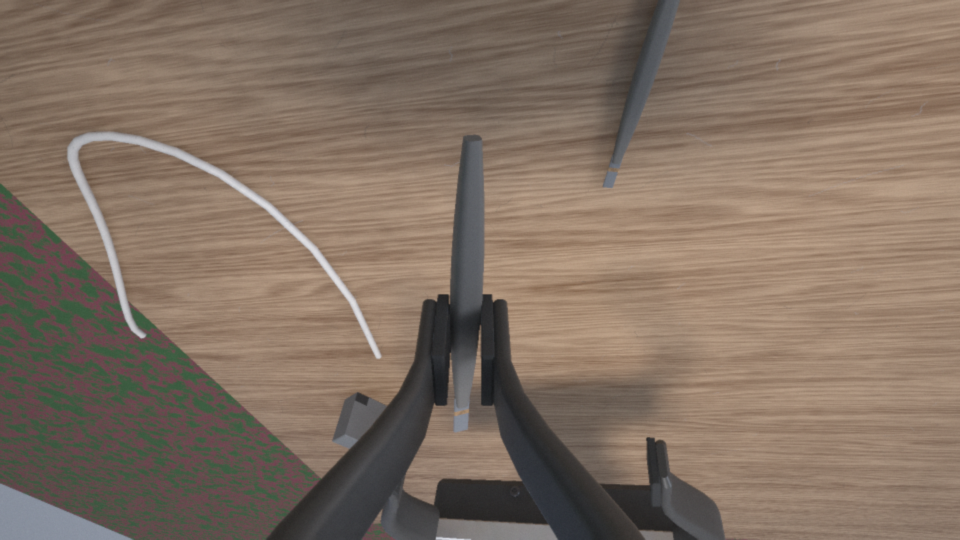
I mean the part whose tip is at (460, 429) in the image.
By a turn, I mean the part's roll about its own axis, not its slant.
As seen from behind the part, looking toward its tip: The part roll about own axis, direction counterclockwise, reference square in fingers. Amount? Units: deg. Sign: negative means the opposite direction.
+18
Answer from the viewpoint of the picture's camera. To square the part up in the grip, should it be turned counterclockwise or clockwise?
clockwise
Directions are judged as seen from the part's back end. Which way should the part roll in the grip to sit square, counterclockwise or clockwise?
clockwise
